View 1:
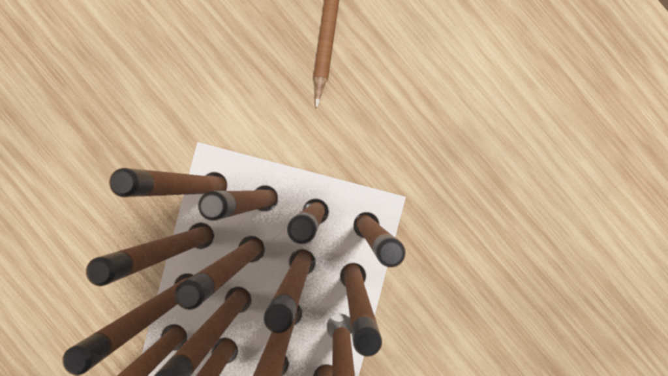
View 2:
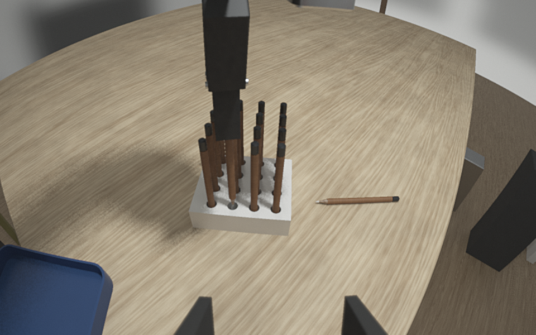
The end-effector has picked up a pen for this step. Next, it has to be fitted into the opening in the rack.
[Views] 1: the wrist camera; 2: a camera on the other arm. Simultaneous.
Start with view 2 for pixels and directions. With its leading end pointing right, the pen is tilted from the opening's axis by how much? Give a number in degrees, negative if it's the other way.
0

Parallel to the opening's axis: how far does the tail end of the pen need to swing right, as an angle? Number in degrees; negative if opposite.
0

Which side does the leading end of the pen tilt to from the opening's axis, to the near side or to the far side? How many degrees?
0 deg
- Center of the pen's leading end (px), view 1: (341, 325)
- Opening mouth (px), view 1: (339, 326)
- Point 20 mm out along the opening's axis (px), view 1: (340, 343)
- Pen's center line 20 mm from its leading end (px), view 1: (341, 342)
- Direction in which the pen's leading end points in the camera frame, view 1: [0.00, 0.00, 1.00]
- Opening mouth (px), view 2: (232, 205)
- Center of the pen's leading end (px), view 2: (233, 205)
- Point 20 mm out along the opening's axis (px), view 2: (231, 192)
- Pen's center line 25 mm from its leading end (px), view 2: (231, 189)
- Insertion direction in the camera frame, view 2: [-0.05, 0.72, 0.69]
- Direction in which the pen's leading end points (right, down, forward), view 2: [-0.05, 0.72, 0.69]
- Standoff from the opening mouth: 0.2 mm
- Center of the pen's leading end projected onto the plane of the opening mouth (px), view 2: (233, 206)
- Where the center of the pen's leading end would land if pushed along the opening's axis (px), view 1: (341, 325)
